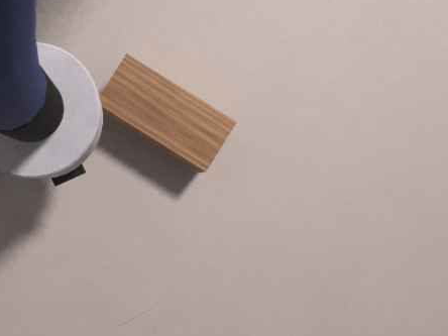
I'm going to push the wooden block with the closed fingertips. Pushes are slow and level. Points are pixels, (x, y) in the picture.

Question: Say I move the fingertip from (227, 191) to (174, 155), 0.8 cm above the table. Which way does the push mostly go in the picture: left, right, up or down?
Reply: left

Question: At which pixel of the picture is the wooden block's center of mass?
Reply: (164, 115)

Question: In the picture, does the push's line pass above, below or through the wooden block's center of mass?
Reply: Below it

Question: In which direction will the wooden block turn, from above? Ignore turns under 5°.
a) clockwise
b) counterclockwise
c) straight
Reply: a
